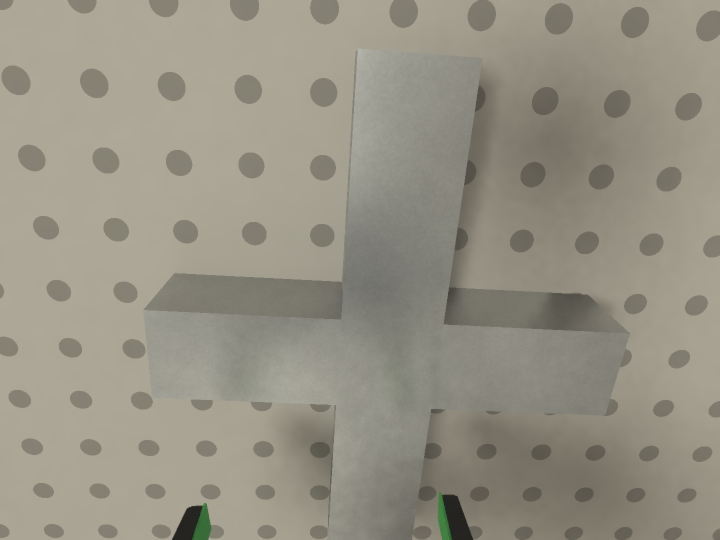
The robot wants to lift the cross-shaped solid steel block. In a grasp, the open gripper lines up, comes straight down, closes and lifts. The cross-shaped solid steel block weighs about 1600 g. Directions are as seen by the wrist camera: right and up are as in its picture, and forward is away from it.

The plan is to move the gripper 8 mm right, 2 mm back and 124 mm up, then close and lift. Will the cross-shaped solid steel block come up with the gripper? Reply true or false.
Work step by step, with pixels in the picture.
Open fingertips: (238, 38) and (471, 31)
Their height above the table: 6 mm
Way in: clear.
The fingers overlap it by 20 mm from their tips.
They only catch its edge, so the first finger pushes it aside.
Answer: false

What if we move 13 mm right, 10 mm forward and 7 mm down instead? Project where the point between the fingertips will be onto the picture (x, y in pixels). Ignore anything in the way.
(372, 519)

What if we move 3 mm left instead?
(314, 510)

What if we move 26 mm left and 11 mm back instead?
(213, 533)

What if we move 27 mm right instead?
(425, 510)
